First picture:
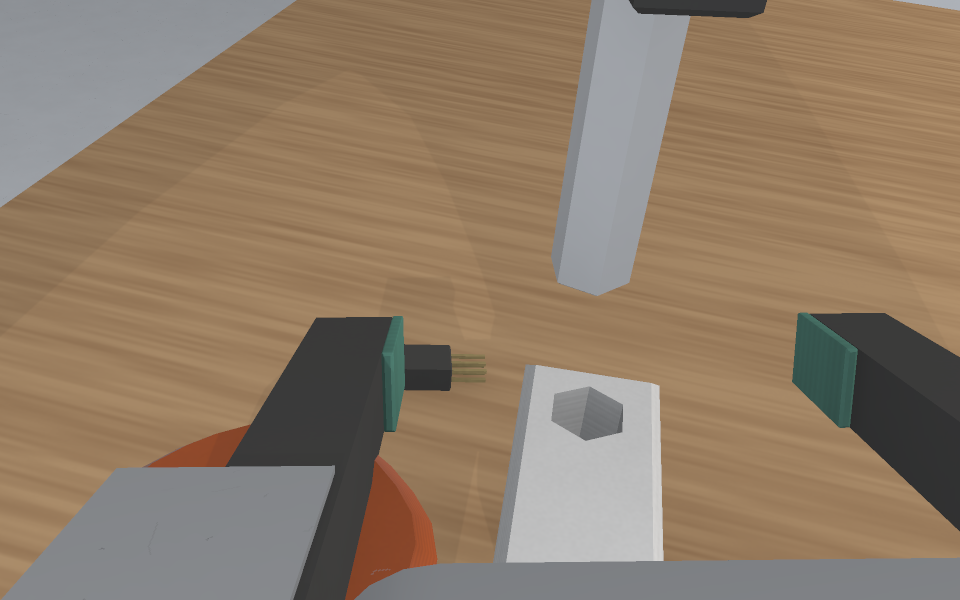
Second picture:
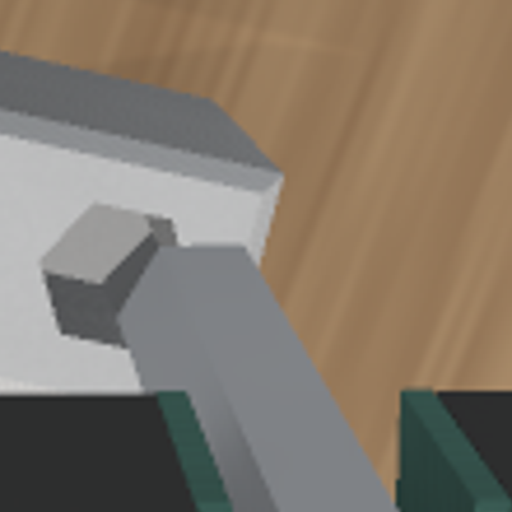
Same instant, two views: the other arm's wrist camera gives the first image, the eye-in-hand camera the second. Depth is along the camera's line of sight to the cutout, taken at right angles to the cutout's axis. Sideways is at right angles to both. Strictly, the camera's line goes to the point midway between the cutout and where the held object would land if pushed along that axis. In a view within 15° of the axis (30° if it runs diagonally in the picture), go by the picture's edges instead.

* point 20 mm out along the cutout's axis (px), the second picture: [151, 339]
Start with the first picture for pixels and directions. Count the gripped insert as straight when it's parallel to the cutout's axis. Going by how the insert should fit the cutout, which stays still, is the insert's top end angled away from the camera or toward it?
The top end is angled 3.0 degrees toward the camera.
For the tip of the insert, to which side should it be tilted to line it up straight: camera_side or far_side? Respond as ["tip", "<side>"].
["tip", "camera_side"]
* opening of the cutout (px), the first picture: [587, 412]
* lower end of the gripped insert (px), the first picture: [589, 272]
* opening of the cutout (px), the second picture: [115, 277]
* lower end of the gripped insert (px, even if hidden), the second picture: [200, 314]
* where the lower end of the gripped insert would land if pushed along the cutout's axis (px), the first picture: [565, 401]
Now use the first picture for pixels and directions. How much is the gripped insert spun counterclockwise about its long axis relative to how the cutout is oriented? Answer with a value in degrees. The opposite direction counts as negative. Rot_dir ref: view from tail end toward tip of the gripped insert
13.9
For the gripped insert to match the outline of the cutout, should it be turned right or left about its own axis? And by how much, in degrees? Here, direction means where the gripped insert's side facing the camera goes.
left, 13.9 degrees
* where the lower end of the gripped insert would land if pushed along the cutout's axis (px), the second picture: [149, 238]
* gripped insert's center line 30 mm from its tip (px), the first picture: [625, 81]
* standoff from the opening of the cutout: 25.3 mm
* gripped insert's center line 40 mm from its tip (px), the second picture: [274, 476]
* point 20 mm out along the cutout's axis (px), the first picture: [608, 312]
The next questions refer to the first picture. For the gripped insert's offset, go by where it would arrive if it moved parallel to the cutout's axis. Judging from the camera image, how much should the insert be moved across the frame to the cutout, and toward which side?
3.9 mm toward the right
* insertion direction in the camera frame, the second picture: [-0.07, -0.25, 0.96]
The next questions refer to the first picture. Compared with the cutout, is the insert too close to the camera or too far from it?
Too far
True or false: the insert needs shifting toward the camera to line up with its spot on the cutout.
True
